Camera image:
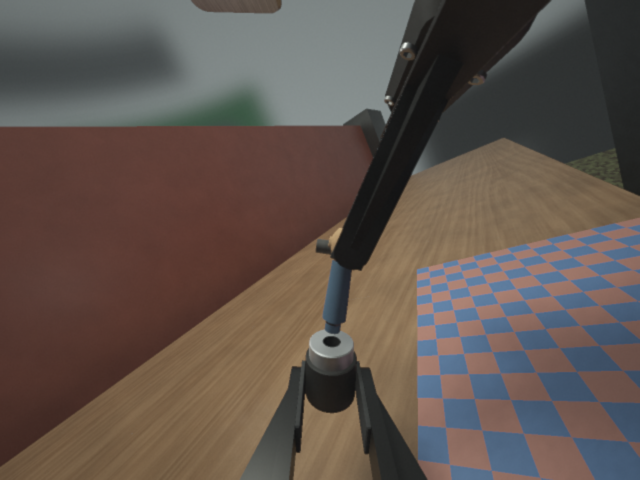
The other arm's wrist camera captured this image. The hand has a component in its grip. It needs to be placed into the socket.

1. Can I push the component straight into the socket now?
No. Swing the component's tail end 6 deg left and 7 deg to the near side, pivoting on its leading end. Shift the component 2.6 mm to the near side. Then push it straight in.
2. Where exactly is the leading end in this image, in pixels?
[332, 330]
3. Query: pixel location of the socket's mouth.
[331, 341]
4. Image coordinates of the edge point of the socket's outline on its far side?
[331, 335]
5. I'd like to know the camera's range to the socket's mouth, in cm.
10.4 cm
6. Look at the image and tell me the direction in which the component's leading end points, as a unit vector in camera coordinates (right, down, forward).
[-0.14, 0.99, 0.08]
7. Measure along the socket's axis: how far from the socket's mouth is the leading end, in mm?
3.4 mm
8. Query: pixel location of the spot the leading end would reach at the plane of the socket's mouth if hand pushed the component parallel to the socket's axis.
[332, 337]
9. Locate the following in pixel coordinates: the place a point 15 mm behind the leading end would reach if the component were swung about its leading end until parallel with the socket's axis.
[333, 297]
